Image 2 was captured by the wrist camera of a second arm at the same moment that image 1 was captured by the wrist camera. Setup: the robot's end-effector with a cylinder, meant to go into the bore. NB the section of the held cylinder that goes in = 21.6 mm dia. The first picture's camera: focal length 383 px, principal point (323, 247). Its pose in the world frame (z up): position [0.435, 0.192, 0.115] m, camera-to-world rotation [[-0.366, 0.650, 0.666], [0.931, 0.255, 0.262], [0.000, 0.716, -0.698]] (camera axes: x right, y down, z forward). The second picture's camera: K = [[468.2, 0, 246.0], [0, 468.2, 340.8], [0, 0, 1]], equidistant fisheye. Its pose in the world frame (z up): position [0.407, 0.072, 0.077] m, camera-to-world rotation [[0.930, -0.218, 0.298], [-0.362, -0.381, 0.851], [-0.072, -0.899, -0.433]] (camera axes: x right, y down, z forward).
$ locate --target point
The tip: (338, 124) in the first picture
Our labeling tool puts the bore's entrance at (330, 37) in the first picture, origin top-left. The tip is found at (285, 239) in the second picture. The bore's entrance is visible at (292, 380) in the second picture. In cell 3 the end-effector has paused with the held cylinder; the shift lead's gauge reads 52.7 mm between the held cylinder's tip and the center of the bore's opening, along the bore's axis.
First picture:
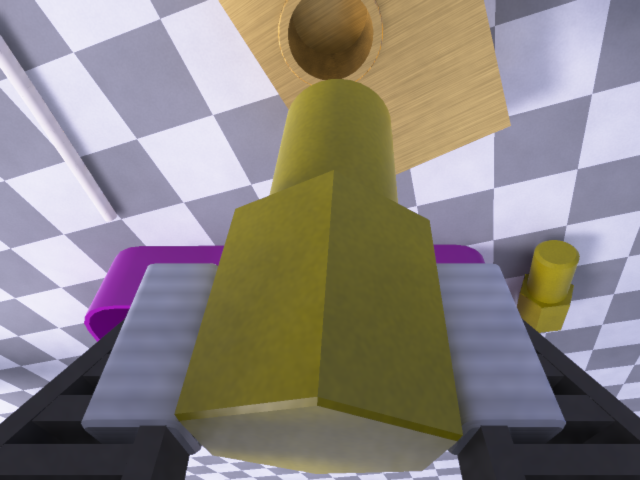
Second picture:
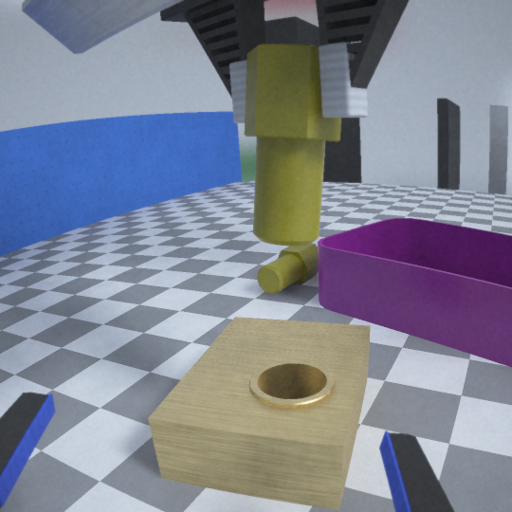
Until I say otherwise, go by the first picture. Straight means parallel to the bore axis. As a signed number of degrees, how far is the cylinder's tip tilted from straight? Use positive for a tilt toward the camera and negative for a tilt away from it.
+5°
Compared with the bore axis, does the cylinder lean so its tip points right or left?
Right
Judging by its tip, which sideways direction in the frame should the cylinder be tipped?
Left
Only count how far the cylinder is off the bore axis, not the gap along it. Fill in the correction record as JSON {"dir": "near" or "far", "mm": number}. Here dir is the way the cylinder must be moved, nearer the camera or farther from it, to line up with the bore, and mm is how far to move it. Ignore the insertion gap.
{"dir": "near", "mm": 1}
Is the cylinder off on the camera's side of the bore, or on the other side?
the other side
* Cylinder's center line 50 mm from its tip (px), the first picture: (323, 349)
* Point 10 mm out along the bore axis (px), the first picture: (331, 49)
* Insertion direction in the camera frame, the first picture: [0.00, -0.72, 0.70]
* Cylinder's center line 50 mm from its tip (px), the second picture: (293, 86)
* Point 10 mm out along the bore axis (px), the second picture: (291, 356)
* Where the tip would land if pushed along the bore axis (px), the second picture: (291, 378)
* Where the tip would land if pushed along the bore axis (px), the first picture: (333, 39)
